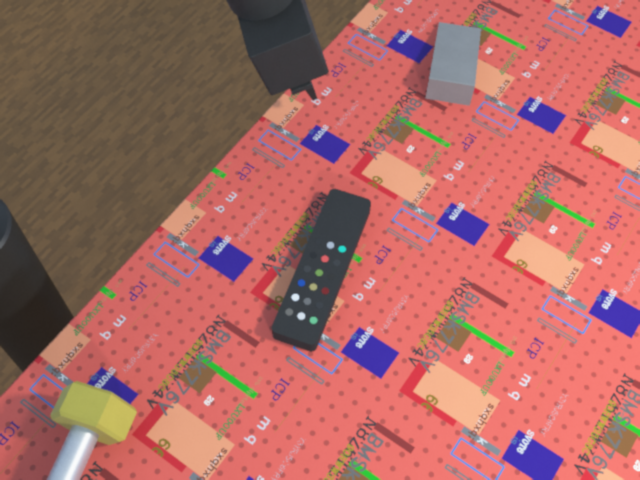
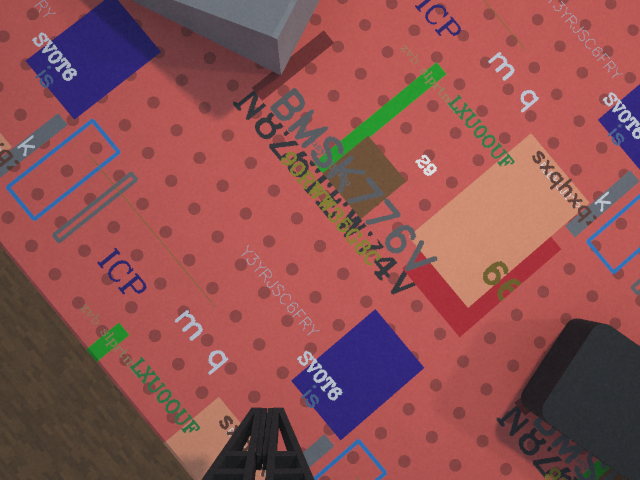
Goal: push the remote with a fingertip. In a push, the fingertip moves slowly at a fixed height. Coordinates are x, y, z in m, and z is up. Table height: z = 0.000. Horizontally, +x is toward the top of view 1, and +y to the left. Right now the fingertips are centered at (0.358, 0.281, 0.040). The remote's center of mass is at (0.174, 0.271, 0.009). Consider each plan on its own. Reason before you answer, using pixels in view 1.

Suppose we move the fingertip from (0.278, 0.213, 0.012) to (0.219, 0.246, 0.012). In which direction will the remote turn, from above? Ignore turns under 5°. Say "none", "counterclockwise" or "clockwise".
Center of mass: (323, 266)
Path: (380, 175) to (349, 225)
Looking along the push, its line passes 0.001 m left of the center of mass.
That leaves almost no lever to turn it.
Answer: none

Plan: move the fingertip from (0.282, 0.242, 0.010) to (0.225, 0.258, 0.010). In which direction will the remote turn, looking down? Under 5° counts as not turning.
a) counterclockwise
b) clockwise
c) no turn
Center of mass: (323, 266)
Path: (351, 173) to (336, 220)
Looking along the push, its line passes 0.001 m right of the center of mass.
That leaves almost no lever to turn it.
Answer: c

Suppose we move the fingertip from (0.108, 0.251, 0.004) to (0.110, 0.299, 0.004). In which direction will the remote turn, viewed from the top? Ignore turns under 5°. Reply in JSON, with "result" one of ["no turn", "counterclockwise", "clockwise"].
Center of mass: (323, 266)
Path: (345, 331) to (293, 329)
Looking along the push, its line passes 0.065 m left of the center of mass.
Pushing on the left turns it clockwise.
Answer: {"result": "clockwise"}
